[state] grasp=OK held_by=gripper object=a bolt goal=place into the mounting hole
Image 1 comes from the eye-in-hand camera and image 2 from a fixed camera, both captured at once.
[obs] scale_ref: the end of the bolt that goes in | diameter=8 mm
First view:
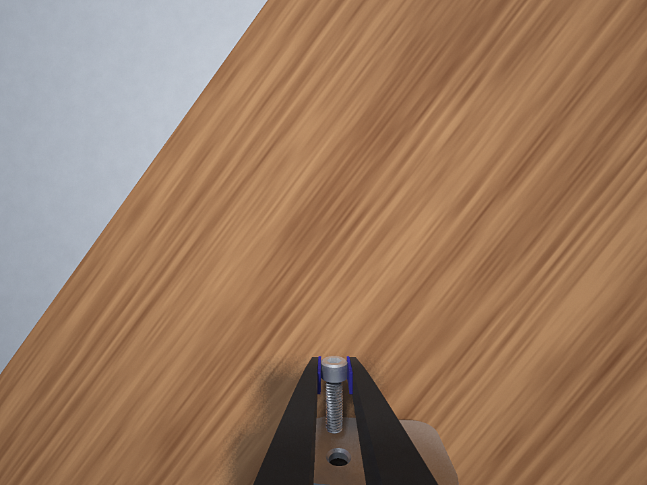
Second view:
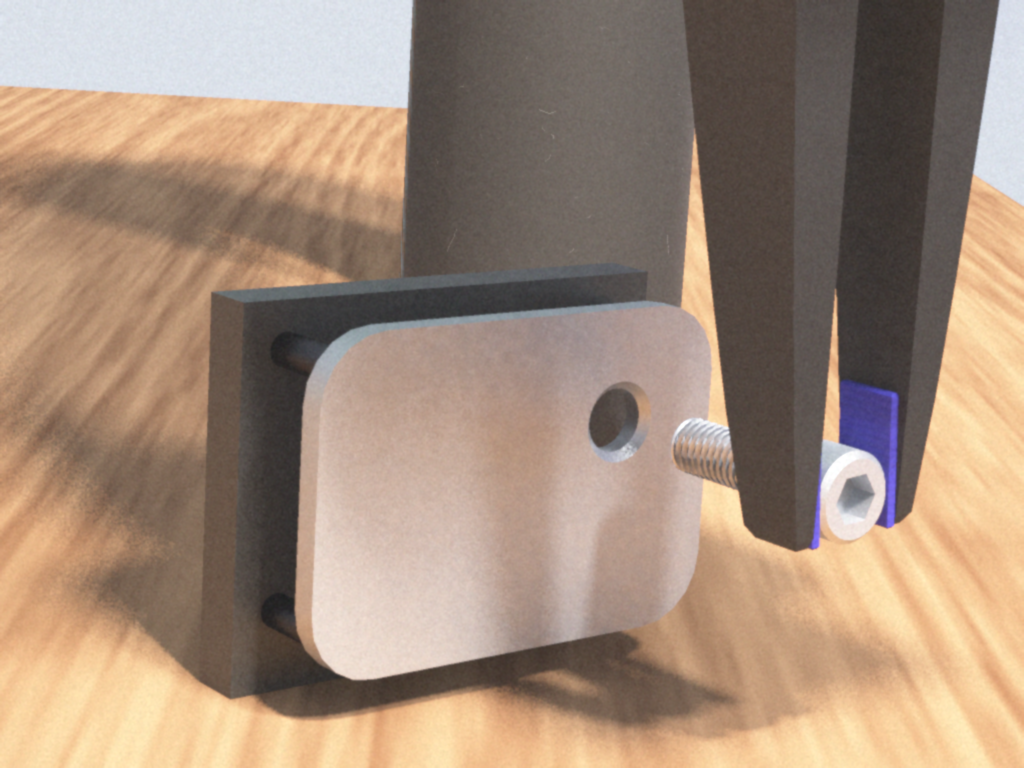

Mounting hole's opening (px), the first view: (338, 456)
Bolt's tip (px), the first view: (334, 428)
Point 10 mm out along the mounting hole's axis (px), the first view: (338, 435)
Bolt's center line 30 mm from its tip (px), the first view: (334, 364)
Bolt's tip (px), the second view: (689, 444)
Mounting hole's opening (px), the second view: (619, 422)
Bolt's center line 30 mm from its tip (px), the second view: (845, 496)
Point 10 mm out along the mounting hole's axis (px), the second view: (666, 437)
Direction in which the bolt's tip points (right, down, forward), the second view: [-0.61, -0.20, 0.77]
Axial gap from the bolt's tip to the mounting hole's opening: 12.6 mm
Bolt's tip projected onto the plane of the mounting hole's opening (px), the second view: (630, 425)
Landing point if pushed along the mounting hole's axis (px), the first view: (334, 455)

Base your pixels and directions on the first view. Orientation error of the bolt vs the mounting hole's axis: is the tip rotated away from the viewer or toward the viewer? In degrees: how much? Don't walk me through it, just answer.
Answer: 0 degrees

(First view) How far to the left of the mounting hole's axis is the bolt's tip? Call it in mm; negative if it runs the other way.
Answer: 2.1

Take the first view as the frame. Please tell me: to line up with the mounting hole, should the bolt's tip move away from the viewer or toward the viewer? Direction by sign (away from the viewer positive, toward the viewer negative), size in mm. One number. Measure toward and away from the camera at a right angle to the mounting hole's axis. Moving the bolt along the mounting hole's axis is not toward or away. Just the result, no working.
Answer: -0.8
